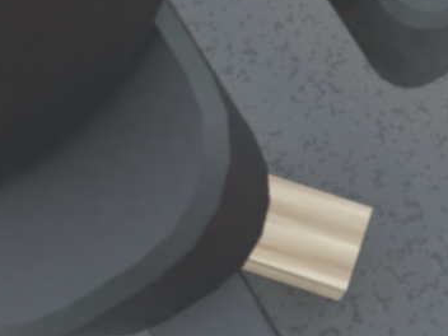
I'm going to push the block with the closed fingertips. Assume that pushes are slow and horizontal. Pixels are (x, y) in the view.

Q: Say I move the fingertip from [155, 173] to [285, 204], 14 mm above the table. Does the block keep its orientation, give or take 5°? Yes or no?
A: No

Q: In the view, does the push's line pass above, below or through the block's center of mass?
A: Above it

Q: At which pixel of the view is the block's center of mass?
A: [291, 236]

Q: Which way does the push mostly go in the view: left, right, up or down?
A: right
